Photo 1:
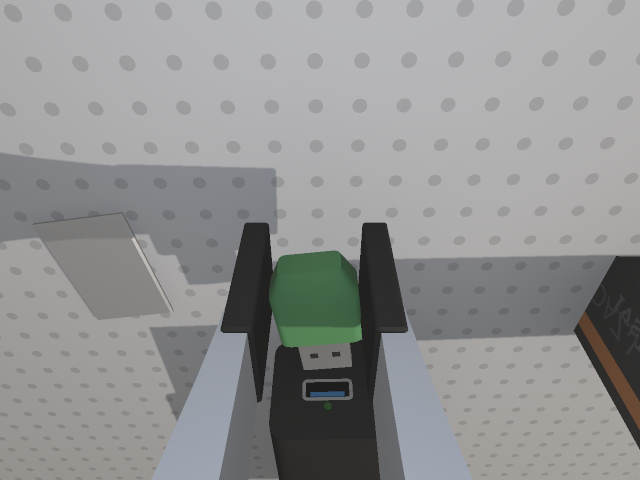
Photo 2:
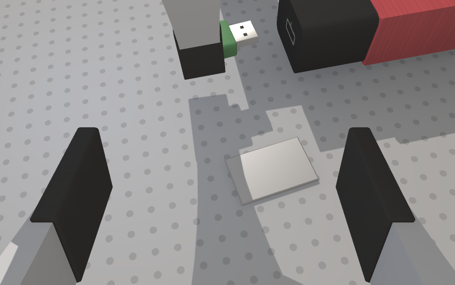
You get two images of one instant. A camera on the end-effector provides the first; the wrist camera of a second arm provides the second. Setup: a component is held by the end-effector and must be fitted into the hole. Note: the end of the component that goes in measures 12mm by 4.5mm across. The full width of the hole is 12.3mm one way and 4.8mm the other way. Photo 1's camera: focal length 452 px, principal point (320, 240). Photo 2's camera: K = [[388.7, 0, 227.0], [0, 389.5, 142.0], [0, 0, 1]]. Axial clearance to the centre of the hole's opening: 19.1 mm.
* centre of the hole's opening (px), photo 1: (327, 389)
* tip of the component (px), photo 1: (327, 361)
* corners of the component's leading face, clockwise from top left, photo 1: (304, 355), (351, 352), (352, 367), (303, 370)
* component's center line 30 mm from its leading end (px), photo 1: (311, 275)
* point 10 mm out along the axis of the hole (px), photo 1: (326, 368)
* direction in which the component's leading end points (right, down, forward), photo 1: [0.12, 0.77, 0.63]
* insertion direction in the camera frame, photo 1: [0.02, 0.77, 0.63]
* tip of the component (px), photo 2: (254, 31)
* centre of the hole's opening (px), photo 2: (290, 31)
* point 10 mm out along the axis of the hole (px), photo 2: (271, 35)
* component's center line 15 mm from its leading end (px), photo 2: (225, 38)
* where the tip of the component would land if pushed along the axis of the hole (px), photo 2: (291, 25)
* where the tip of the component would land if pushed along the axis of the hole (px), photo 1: (328, 402)
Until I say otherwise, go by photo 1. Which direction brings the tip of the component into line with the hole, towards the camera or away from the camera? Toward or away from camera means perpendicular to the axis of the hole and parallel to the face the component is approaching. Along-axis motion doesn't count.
away
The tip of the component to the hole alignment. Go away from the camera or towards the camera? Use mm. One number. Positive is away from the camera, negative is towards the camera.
4.2
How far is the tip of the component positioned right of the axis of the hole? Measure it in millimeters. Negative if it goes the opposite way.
0.3
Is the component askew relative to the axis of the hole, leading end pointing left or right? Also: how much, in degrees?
right, 6°
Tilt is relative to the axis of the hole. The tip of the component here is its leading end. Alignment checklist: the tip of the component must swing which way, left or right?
left
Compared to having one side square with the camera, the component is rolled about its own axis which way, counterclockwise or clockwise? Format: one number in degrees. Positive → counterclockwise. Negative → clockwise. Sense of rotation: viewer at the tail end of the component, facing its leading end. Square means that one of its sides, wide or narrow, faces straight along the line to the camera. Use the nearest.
-8
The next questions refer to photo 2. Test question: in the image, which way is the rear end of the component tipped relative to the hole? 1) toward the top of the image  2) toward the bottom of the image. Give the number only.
2
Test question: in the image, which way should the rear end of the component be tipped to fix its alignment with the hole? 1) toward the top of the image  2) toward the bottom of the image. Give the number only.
1
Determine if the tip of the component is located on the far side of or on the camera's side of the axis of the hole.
camera's side
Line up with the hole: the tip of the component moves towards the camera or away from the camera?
away
